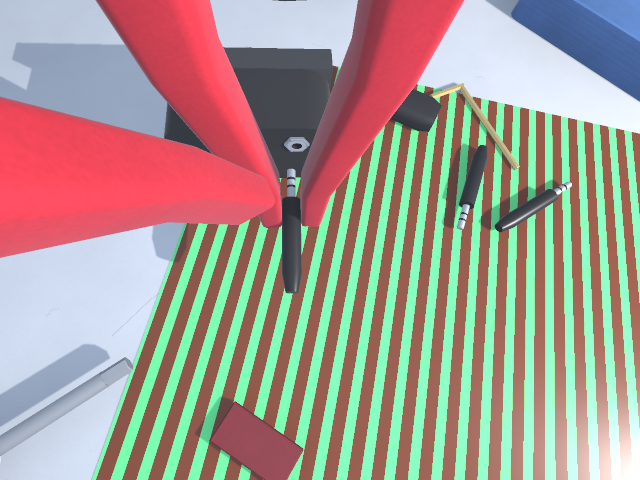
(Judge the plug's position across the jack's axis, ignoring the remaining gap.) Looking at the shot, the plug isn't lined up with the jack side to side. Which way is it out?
Left

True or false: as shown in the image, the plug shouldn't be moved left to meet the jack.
True

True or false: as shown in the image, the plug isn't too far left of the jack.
False

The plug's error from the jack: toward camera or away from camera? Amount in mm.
Away from camera, 7.7 mm.
